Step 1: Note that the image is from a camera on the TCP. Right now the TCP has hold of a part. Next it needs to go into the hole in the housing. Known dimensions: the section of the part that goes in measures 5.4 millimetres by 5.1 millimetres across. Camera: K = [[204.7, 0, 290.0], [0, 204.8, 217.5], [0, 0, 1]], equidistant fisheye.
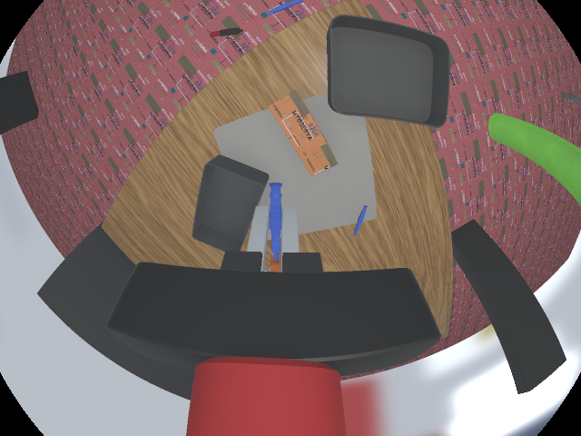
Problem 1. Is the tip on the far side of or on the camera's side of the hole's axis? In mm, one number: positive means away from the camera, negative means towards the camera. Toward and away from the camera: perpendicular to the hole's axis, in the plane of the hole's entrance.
0.0
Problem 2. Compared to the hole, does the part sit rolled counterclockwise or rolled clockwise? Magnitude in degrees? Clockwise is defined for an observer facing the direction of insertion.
Can't tell exactly from this view: probably between 42° clockwise and 14° counterclockwise. A closer look or another angle would help.
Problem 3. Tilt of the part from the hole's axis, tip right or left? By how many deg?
0°
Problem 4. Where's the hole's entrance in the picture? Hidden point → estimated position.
x=276, y=261
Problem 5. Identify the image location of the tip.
x=276, y=258
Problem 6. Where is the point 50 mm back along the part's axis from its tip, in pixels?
x=275, y=214
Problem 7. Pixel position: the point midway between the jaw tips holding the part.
x=275, y=210
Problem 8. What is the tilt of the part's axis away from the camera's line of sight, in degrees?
43°
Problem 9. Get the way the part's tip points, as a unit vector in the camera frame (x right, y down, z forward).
[-0.04, 0.81, 0.58]
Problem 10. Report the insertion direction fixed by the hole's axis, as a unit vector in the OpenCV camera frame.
[-0.04, 0.81, 0.58]
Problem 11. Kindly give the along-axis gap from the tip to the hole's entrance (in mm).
3.6 mm
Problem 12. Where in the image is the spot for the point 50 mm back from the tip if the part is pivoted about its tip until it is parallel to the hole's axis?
x=275, y=214
